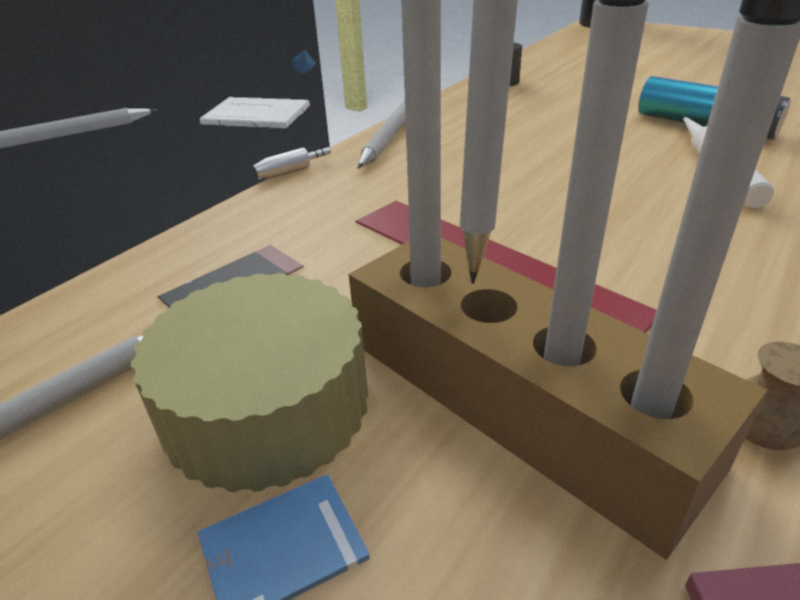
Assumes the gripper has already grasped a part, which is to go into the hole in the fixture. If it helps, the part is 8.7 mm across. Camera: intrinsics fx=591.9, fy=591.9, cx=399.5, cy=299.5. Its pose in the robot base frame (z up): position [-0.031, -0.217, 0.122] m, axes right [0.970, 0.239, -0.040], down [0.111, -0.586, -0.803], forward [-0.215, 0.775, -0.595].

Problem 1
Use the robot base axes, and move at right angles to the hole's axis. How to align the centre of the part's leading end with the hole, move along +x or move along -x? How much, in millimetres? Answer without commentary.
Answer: 4.4 mm +x
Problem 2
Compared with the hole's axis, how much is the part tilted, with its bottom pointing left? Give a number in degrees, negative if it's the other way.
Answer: 2
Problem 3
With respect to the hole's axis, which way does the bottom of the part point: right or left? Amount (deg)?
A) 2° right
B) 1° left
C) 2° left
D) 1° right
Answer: C
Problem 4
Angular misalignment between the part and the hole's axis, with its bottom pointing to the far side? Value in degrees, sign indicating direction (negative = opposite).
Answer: -3
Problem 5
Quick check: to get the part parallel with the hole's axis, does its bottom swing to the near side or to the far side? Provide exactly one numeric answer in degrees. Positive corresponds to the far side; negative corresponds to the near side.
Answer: 3
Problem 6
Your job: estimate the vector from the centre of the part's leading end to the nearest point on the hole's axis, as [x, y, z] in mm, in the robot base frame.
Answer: [4.4, 0.7, 0.0]
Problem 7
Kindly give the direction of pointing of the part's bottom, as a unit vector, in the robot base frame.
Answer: [-0.03, -0.05, -1.00]
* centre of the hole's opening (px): [488, 305]
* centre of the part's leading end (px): [472, 282]
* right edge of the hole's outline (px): [517, 306]
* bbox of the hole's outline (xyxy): [460, 289, 517, 323]
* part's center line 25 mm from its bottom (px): [480, 192]
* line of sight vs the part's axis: 58°
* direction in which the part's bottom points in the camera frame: [0.00, 0.83, 0.56]
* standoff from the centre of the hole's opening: 7.2 mm
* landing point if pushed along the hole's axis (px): [471, 305]
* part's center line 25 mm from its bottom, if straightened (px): [476, 194]
